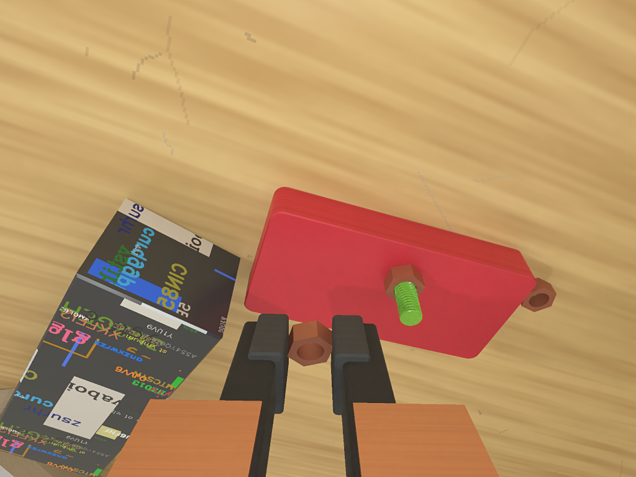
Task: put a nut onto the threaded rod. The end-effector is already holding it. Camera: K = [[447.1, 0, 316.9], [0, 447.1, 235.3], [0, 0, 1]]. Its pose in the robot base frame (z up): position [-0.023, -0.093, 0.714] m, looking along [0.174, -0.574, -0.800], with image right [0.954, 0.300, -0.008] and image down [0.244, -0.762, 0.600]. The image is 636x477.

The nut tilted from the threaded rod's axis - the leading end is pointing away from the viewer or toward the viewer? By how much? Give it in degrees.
1° toward
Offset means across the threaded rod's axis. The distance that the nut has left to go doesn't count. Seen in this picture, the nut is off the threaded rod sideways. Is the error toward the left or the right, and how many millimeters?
Toward the left, 26 mm
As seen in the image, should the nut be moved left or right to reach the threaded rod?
Right
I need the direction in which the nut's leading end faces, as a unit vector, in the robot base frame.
[-0.08, -0.02, -1.00]
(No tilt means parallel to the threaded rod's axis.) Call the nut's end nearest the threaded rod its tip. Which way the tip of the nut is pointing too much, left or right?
It points too much to the left.
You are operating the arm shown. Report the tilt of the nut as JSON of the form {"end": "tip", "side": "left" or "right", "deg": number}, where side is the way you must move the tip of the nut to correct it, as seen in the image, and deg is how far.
{"end": "tip", "side": "right", "deg": 4}
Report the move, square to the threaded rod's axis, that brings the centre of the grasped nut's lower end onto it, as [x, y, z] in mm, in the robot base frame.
[26.0, 4.7, 0.0]
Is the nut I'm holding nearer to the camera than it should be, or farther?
It's nearer than it should be.
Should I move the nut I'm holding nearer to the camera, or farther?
I should move it farther.
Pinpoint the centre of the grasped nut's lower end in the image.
(309, 334)
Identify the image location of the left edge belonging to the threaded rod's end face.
(400, 319)
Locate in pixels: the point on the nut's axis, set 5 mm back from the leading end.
(310, 351)
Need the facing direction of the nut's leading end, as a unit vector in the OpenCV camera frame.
[-0.07, -0.60, 0.80]
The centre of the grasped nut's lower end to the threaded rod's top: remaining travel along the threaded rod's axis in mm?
8 mm
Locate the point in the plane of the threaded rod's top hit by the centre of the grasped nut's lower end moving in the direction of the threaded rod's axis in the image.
(310, 308)
